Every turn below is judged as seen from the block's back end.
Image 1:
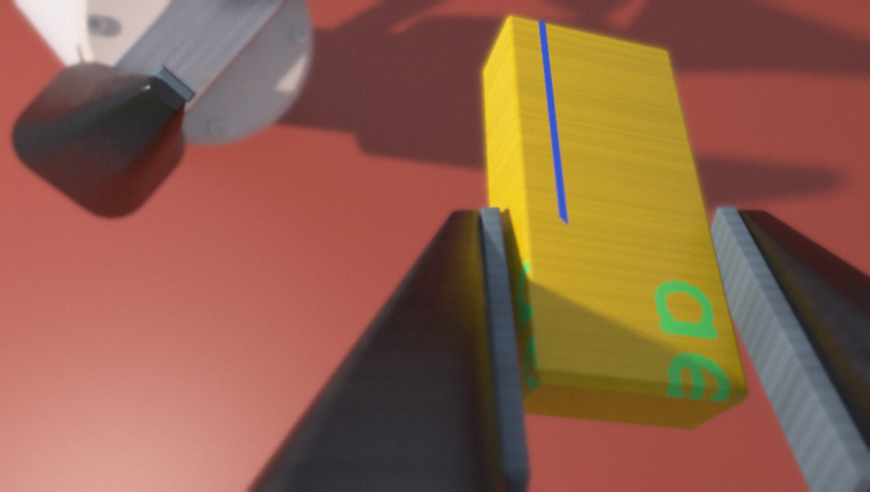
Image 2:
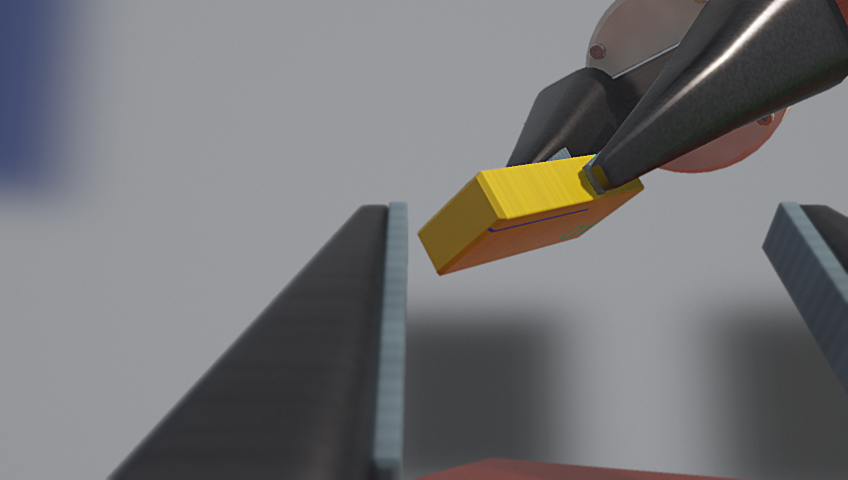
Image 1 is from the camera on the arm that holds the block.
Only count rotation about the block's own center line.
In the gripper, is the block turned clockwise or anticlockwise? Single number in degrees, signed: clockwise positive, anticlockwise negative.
+15

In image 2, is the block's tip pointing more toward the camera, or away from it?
Toward
